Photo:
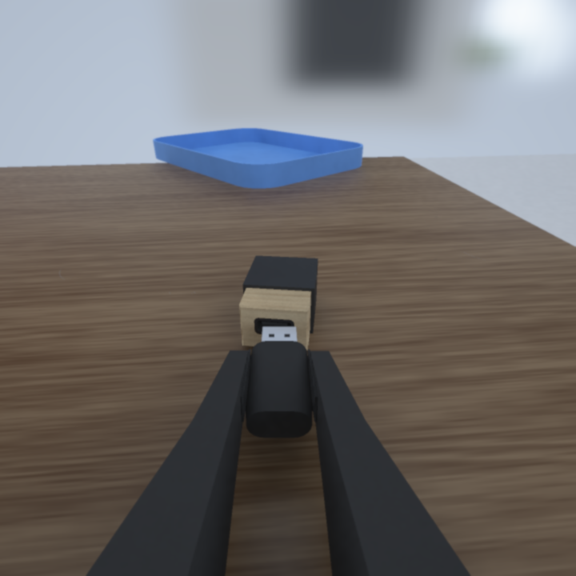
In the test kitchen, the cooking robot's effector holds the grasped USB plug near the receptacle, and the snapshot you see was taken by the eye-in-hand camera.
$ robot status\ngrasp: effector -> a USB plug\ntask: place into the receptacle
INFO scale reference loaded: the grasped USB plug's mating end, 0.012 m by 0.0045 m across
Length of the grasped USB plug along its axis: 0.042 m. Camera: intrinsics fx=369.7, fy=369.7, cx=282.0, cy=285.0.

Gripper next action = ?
Tilt the USB plug's rear end 7 deg to the left and 3 deg away from the viewer, pivoting on its leading end. Shift the USB plug 2.2 mm to the left and 2.5 mm away from the viewer. Then guide it straight in.
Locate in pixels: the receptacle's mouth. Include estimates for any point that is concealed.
(274, 327)
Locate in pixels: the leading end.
(279, 331)
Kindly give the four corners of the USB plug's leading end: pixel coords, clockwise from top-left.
(262, 326), (296, 326), (295, 336), (262, 336)
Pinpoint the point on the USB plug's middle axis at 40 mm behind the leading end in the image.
(279, 419)
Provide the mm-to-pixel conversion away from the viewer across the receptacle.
2.1
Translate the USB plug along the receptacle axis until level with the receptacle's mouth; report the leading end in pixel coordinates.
(281, 323)
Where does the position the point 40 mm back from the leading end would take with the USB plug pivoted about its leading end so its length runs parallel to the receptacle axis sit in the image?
(258, 422)
